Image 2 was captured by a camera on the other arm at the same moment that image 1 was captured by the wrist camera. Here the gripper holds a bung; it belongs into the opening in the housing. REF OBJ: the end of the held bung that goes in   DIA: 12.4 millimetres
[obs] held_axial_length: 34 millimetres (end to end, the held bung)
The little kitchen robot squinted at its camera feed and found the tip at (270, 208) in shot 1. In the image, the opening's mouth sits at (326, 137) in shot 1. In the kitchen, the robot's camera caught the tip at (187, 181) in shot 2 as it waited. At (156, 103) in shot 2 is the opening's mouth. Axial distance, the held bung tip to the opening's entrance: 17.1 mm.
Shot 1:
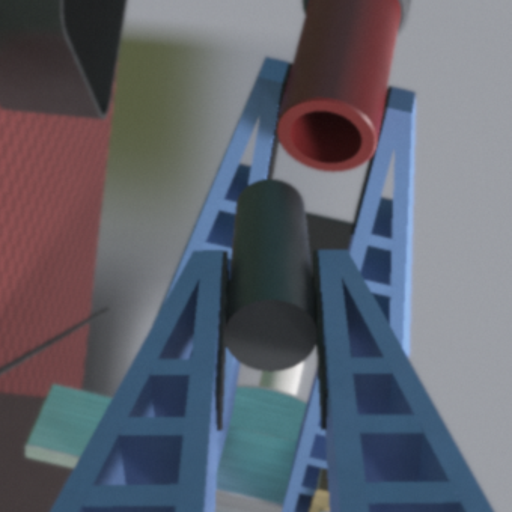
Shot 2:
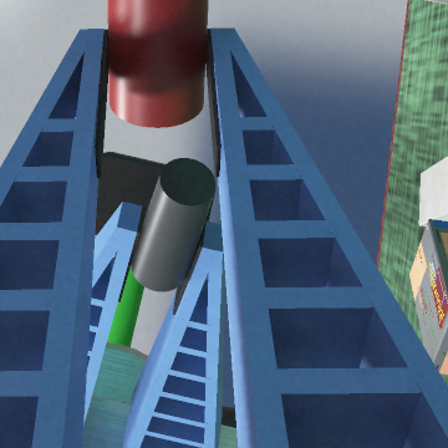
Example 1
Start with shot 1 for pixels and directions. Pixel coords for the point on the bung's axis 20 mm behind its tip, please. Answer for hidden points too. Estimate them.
(270, 279)
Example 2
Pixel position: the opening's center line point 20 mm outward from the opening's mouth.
(306, 224)
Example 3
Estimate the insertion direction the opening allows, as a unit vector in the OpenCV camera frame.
[0.17, -0.82, 0.55]
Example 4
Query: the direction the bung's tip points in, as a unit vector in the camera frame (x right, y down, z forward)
[-0.03, -0.63, 0.78]
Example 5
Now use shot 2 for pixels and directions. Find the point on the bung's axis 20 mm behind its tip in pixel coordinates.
(170, 234)
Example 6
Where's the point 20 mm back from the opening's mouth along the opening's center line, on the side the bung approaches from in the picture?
(155, 188)
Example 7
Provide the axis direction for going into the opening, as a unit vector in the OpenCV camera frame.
[0.02, -0.87, -0.49]
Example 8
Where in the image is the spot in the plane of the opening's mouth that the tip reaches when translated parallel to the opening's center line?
(190, 107)
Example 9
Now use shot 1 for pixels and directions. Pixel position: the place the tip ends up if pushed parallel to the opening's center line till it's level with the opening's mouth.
(288, 135)
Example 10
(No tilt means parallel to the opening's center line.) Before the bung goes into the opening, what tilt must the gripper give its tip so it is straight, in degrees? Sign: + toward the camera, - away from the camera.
+19°
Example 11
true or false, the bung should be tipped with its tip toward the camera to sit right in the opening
true
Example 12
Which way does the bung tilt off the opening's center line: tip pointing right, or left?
Left
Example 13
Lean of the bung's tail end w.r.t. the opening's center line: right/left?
Right
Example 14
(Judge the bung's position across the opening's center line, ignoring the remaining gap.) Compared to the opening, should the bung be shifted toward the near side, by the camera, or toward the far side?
Toward the near side, 2 mm.
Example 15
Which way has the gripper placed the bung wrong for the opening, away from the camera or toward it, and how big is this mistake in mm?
Away from the camera, 2 mm.
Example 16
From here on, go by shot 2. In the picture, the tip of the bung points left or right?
right
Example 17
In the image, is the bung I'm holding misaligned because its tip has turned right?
Yes
